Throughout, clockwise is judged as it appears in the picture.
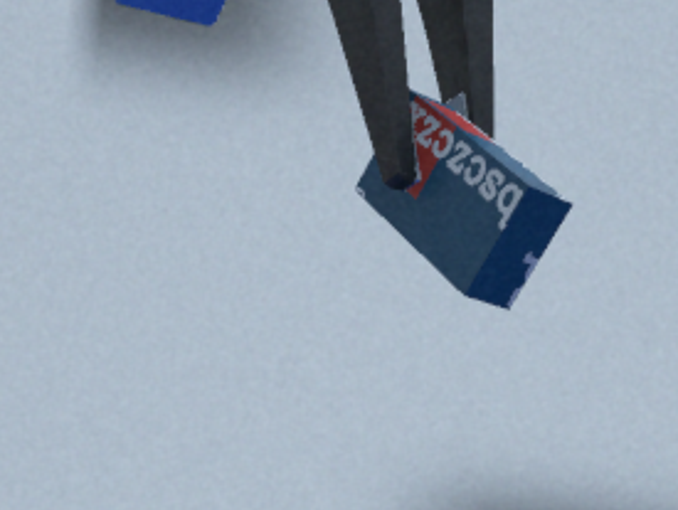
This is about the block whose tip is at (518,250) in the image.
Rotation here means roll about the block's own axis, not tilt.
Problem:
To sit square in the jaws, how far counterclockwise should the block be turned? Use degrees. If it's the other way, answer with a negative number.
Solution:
9
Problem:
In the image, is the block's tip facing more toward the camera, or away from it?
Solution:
Toward
